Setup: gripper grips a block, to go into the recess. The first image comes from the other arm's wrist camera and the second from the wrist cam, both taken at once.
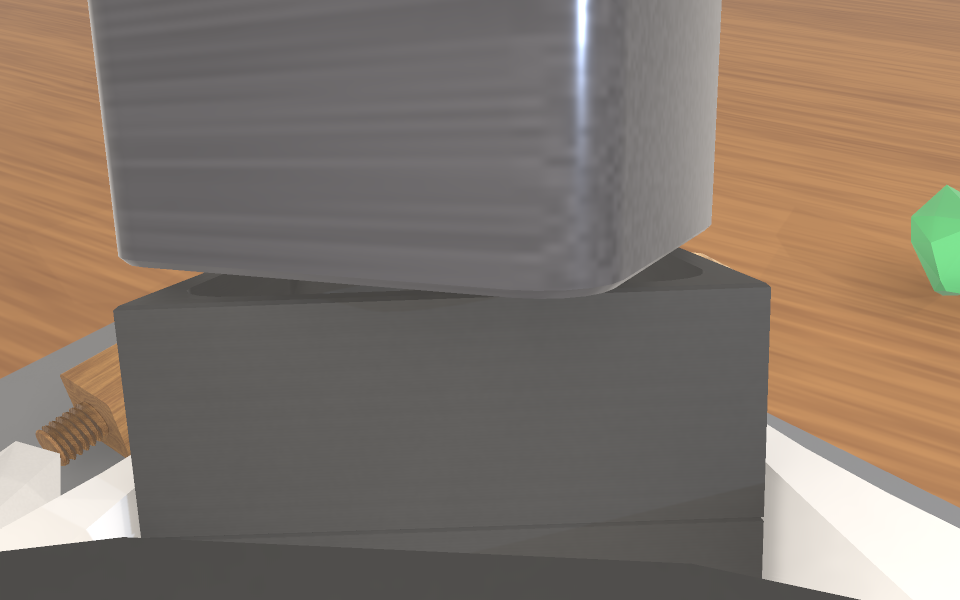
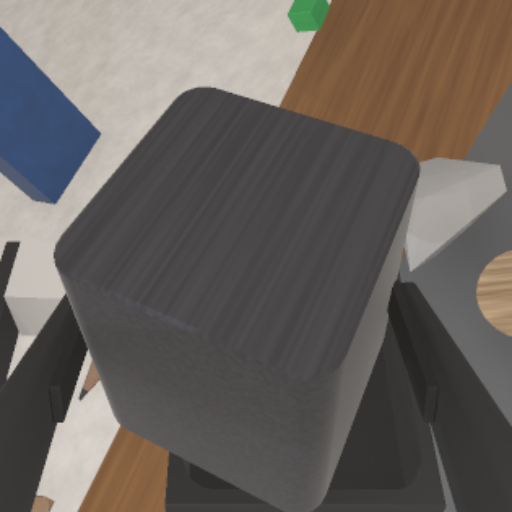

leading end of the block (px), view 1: (446, 242)
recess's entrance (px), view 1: (452, 256)
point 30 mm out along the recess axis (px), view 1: (443, 35)
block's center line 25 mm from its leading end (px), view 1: (440, 33)
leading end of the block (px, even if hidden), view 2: (253, 365)
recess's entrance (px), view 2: (297, 372)
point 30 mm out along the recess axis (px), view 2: (304, 310)
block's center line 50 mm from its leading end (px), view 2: (248, 254)
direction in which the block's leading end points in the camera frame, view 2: [0.03, 0.72, 0.69]
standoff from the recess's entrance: 3.2 mm
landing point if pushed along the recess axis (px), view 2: (253, 371)
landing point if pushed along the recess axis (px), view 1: (447, 267)

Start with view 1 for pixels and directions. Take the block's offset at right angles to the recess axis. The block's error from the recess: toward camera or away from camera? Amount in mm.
Toward camera, 11.8 mm.

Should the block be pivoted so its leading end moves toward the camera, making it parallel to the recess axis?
yes

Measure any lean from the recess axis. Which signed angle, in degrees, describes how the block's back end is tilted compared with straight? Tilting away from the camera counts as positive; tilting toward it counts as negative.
-2°

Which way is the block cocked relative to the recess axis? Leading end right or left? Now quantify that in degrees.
left, 1°

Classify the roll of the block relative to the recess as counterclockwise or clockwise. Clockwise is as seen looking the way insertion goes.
clockwise

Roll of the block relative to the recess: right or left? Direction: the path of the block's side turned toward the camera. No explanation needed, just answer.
left

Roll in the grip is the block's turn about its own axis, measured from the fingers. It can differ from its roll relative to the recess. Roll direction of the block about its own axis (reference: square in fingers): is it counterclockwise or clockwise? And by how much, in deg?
clockwise, 26°
